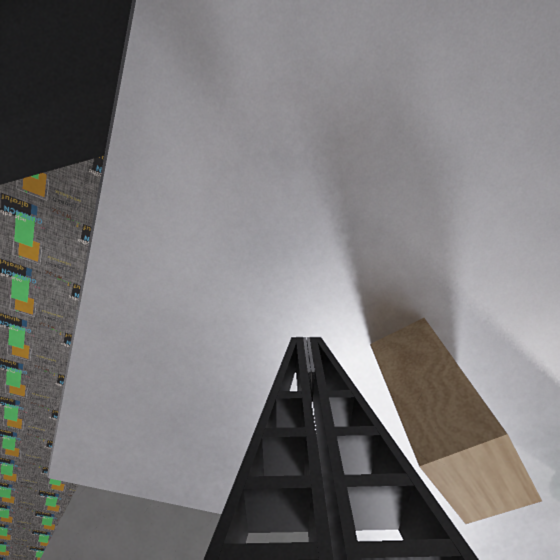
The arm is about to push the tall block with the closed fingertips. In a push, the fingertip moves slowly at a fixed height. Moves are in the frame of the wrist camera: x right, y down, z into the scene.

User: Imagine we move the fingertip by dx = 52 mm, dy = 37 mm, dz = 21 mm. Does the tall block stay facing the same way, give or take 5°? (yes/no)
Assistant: yes

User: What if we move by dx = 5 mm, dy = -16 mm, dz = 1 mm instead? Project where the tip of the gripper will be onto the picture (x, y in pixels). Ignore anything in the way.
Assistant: [320, 307]

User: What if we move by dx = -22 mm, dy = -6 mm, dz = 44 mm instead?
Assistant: [254, 318]

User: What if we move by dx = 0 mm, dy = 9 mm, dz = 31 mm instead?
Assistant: [299, 355]

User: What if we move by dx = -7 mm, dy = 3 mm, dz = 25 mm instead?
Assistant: [284, 345]

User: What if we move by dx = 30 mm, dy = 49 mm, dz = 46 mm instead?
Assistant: [358, 428]

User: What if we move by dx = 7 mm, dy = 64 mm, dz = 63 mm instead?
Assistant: [308, 440]

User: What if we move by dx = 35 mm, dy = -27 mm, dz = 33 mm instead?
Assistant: [376, 276]

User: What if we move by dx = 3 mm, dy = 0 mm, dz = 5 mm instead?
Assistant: [311, 348]
